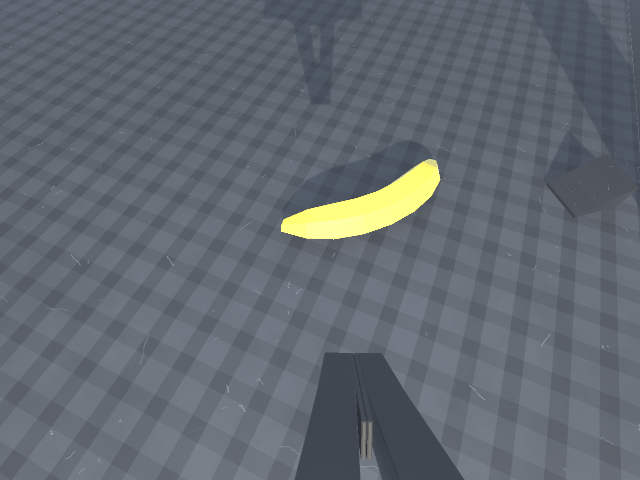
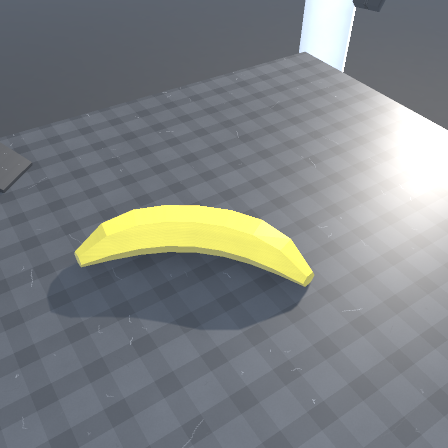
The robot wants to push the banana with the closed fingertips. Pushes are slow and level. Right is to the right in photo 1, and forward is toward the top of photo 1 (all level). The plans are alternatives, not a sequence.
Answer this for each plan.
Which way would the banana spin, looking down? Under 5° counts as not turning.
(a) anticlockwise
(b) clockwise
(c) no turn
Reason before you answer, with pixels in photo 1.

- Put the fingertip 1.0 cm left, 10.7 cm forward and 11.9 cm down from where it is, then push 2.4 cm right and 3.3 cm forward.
Center of mass: (376, 204)
Path: (321, 253) to (350, 218)
Looking along the push, its line passes 1.0 cm left of the center of mass.
Pushing on the left turns it clockwise.
Answer: b

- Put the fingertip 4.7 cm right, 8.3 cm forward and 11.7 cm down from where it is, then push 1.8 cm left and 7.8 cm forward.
Center of mass: (376, 204)
Path: (398, 280) to (366, 197)
Looking along the push, its line passes 0.6 cm left of the center of mass.
Pushing on the left turns it clockwise.
Answer: b
